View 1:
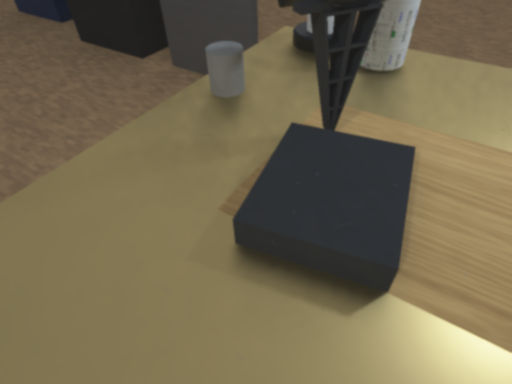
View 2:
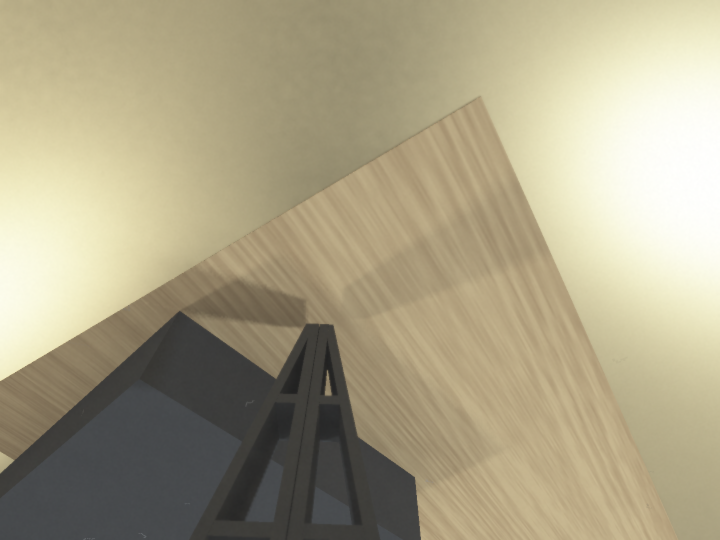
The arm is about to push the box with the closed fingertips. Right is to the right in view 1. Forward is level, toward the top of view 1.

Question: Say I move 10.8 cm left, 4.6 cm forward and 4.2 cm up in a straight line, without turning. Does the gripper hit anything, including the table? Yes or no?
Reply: No
